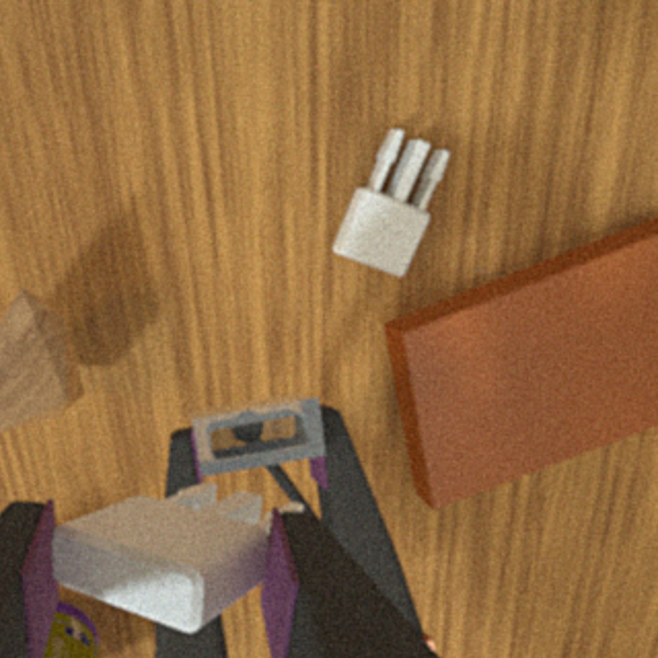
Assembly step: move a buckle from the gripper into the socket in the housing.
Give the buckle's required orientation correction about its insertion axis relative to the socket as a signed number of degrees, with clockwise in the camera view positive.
-15°
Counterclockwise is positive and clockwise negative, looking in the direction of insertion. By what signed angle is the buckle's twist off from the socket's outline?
-15°
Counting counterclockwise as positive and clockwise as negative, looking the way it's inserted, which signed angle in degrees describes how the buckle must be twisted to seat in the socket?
15°
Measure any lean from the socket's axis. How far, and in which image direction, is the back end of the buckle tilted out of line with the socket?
34° to the left
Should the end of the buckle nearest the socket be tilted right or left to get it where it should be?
left
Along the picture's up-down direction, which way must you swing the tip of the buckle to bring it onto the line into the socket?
Downward
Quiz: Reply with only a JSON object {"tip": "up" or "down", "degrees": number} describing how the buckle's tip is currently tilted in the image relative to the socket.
{"tip": "up", "degrees": 4}
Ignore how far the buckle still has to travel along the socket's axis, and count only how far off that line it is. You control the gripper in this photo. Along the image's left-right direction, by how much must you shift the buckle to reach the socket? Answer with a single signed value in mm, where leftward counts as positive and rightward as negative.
-5.5 mm
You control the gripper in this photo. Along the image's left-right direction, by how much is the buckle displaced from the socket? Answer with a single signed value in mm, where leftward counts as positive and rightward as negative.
+5.5 mm
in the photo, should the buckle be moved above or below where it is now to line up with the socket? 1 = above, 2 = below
1
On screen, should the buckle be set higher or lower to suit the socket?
higher
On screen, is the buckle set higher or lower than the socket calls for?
lower
